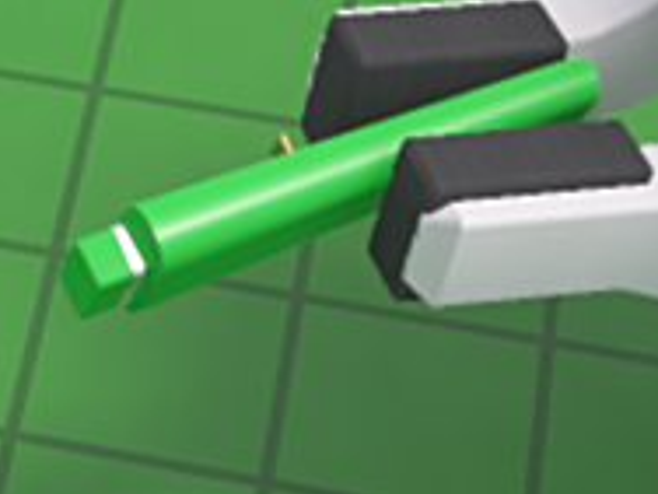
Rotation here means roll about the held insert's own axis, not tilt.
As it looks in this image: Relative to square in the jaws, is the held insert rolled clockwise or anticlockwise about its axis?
Clockwise

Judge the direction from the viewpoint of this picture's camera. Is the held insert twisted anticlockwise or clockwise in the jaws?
Clockwise

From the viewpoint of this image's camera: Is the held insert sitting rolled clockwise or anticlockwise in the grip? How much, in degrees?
Clockwise, 25°

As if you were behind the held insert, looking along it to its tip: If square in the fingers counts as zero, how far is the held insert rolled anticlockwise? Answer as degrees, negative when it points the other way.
25
